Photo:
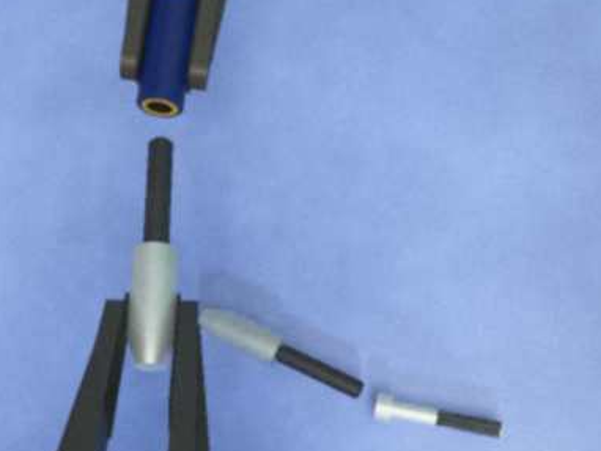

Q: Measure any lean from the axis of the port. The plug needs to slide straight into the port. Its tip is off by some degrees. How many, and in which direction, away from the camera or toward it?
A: 8 degrees, away from the camera.
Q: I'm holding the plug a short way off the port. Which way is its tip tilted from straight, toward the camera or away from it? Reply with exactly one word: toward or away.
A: away
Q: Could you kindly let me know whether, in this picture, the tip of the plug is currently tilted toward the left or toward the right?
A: The tip is tilted toward the left.
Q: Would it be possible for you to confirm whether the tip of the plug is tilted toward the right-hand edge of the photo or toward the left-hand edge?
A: It is tilted toward the left-hand edge.
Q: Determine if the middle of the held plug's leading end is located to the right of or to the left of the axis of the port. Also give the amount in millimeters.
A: right, 1.7 mm
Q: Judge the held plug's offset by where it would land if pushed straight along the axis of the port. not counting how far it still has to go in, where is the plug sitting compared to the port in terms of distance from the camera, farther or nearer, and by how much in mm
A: nearer, 1.7 mm
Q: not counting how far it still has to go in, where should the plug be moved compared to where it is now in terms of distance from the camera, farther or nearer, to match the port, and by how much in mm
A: farther, 1.7 mm
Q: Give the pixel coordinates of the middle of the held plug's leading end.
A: [161, 141]
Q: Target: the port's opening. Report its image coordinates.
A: [159, 107]
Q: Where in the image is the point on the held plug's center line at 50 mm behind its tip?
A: [151, 332]
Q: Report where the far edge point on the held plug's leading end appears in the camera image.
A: [160, 145]
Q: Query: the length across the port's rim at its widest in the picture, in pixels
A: 27 px
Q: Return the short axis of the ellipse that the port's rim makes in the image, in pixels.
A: 11 px
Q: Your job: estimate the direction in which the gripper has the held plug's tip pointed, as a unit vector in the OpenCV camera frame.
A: [0.01, -0.93, 0.36]
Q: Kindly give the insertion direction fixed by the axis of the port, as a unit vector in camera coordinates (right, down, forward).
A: [0.12, -0.96, 0.25]
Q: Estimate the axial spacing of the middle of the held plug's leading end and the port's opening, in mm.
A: 9.7 mm
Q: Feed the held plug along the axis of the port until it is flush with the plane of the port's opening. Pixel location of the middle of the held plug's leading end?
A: [166, 105]
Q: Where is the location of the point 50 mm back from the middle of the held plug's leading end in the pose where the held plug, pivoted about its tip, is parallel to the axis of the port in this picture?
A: [130, 337]
